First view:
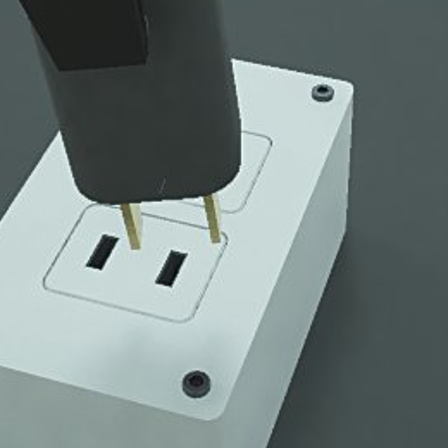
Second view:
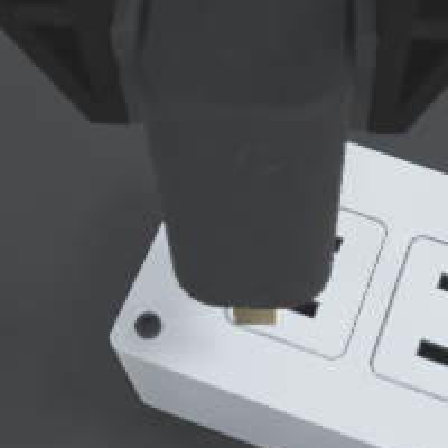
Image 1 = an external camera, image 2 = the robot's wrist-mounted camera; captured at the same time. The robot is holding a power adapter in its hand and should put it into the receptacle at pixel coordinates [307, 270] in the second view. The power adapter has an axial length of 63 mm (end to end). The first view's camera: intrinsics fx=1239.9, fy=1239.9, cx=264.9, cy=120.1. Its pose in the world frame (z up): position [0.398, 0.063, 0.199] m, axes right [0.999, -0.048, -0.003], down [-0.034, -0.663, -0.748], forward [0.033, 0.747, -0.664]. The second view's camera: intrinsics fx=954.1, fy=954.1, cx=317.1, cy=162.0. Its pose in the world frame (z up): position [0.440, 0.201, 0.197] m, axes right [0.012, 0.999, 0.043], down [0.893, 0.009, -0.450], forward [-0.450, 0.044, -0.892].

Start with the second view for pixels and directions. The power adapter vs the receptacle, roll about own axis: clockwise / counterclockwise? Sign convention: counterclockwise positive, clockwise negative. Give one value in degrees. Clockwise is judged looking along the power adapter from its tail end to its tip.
18
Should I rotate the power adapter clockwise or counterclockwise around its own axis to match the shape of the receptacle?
clockwise
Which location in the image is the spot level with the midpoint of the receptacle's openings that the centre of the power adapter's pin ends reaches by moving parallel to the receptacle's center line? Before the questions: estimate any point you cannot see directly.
(258, 313)
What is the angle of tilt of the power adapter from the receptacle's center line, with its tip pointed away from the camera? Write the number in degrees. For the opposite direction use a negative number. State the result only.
-6
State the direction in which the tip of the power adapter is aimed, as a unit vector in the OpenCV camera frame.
[-0.04, 0.53, 0.84]
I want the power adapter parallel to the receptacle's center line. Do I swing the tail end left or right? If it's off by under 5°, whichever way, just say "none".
none
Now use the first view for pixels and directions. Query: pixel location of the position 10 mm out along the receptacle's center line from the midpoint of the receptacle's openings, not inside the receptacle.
(132, 219)
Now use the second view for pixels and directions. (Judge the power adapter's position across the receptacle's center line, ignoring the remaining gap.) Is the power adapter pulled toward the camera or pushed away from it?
pulled
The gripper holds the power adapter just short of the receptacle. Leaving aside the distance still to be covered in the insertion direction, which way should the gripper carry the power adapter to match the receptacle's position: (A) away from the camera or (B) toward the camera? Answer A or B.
A
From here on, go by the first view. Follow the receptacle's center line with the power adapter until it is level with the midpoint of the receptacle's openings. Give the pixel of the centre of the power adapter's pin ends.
(181, 296)
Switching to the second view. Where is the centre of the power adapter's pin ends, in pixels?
(257, 283)
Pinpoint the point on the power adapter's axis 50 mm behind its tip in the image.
(250, 92)
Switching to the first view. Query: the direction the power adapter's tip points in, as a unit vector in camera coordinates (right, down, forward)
[0.10, 0.74, 0.67]
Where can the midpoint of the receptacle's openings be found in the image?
(136, 260)
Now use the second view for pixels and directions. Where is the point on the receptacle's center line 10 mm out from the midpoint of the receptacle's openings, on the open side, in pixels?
(309, 249)
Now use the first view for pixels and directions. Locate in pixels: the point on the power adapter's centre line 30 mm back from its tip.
(146, 90)
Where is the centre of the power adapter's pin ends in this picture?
(177, 233)
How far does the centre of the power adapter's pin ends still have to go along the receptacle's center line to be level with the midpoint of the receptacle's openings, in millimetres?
15 mm
